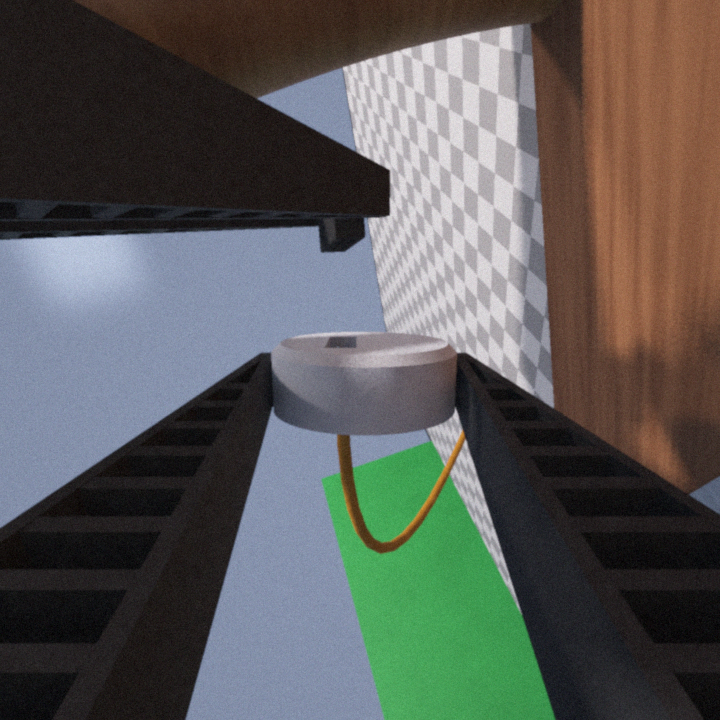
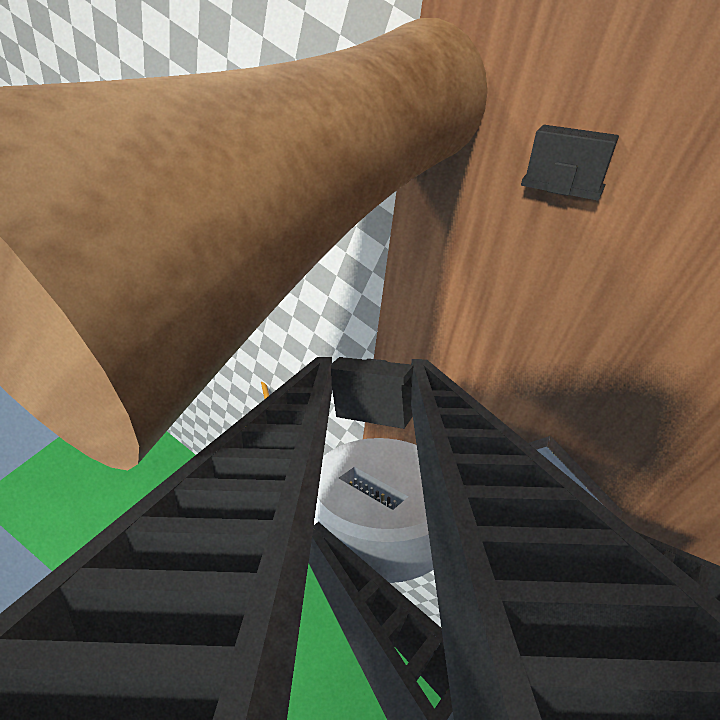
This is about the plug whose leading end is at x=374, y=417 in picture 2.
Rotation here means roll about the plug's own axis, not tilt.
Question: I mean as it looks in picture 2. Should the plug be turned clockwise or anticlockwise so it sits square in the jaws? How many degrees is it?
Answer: 24.9° anticlockwise
